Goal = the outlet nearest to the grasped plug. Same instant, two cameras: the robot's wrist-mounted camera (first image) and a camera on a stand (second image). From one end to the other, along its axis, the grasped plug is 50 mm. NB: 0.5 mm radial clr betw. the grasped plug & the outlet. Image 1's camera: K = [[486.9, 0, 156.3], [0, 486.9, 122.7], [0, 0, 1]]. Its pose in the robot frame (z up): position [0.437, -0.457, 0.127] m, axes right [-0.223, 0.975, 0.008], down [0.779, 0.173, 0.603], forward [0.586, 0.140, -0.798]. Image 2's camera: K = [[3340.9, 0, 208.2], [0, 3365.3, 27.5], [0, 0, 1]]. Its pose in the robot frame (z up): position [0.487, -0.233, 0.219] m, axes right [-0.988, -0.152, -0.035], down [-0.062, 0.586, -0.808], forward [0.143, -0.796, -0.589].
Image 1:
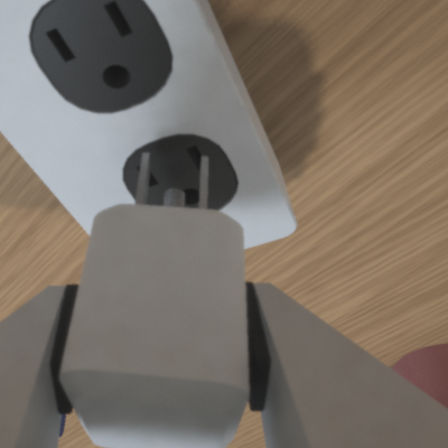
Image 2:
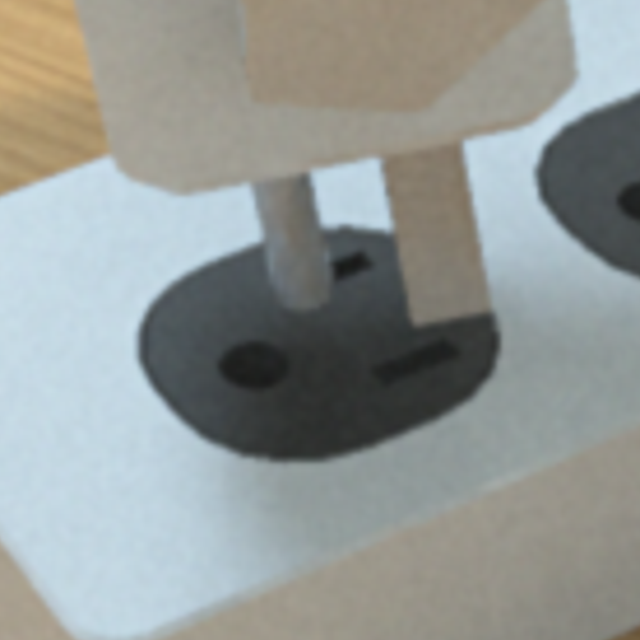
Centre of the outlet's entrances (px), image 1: [180, 181]
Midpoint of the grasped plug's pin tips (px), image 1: [175, 177]
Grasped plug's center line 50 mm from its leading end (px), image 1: [153, 430]
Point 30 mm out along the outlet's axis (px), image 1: [188, 290]
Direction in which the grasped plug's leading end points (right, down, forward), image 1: [0.10, -0.71, 0.70]
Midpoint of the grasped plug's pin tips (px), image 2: [378, 282]
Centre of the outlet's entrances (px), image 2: [318, 339]
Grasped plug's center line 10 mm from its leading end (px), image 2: [357, 178]
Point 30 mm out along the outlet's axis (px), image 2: [311, 34]
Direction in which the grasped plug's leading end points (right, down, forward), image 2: [0.19, 0.84, 0.50]
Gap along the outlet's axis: 4 mm
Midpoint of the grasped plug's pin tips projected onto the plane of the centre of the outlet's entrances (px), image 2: [378, 321]
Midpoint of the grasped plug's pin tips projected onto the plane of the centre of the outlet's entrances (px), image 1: [174, 165]
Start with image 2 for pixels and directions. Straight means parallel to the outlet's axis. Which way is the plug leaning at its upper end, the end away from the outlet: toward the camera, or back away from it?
Back away from it
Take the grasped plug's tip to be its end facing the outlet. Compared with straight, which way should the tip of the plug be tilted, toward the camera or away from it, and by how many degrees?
Away from the camera, 5°
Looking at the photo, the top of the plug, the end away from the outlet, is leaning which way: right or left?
left
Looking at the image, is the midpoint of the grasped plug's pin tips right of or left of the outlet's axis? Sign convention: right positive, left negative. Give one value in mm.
5
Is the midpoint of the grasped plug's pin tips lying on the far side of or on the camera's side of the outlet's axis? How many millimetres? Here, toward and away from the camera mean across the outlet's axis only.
Far side, 2 mm
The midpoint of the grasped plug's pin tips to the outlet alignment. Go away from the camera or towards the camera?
Towards
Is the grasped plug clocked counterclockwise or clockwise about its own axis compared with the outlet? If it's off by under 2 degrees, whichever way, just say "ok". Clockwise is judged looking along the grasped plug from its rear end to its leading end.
Clockwise
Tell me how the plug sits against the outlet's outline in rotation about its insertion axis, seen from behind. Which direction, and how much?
Clockwise, 25 degrees
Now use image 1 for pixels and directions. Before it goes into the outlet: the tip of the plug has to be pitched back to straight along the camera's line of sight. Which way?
Away from the lens
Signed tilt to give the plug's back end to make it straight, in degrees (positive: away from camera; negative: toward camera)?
-8°
